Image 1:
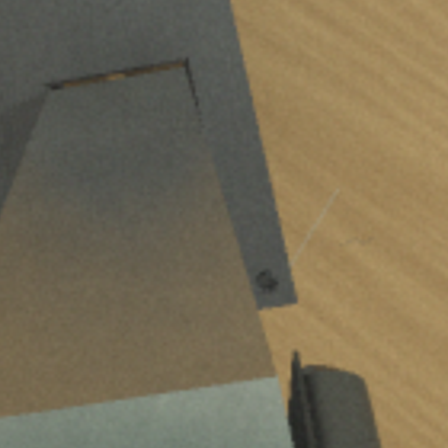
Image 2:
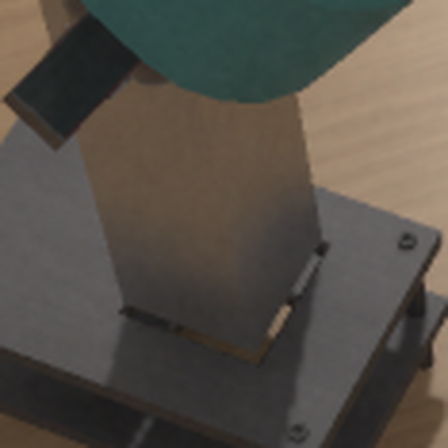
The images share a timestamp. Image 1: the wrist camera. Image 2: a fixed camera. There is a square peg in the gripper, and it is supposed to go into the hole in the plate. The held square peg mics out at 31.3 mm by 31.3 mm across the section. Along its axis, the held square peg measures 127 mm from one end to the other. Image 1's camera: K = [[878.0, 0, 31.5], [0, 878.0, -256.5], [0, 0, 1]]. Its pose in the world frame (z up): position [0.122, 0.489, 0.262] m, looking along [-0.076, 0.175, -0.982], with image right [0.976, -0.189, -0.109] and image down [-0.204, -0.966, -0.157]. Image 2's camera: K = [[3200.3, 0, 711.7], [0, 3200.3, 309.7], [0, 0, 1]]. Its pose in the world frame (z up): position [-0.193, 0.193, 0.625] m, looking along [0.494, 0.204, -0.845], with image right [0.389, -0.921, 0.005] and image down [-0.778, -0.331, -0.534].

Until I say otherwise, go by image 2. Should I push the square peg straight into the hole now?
Yes. It's lined up and straight, so guide it straight in.
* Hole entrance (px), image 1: (130, 147)
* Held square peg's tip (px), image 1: (130, 151)
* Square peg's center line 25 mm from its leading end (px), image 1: (130, 189)
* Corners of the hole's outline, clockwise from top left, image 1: (48, 87), (184, 63), (216, 210), (75, 233)
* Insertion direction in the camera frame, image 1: [0.11, 0.16, 0.98]
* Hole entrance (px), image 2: (225, 278)
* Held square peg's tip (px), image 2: (223, 270)
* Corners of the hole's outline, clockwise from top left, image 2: (194, 197), (326, 245), (258, 362), (124, 311)
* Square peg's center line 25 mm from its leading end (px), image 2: (208, 204)
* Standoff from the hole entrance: 3.1 mm
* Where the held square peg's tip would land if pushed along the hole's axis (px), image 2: (225, 278)
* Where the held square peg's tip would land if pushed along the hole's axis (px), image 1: (130, 147)
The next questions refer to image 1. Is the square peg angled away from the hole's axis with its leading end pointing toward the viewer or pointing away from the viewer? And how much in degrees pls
0.0 deg
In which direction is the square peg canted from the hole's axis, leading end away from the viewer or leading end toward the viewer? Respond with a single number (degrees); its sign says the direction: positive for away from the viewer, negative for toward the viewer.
0.0
